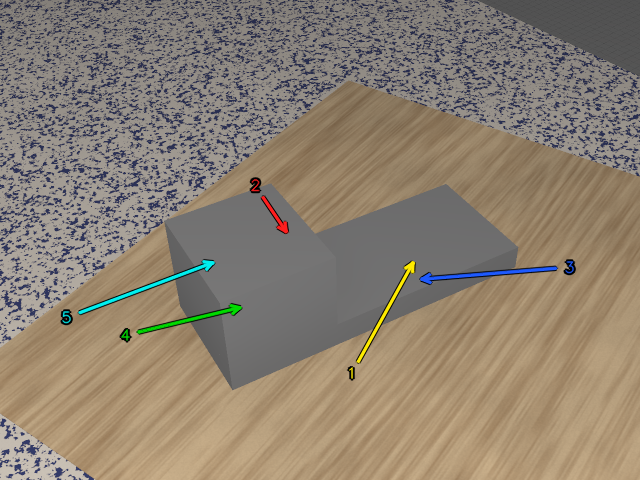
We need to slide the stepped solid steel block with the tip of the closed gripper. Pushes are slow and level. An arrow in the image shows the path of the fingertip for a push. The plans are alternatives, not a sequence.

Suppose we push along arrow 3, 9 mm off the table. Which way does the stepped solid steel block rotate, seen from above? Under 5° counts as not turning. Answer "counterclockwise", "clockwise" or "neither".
counterclockwise

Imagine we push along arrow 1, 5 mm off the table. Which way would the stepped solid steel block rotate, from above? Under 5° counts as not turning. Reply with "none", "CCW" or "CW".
CCW
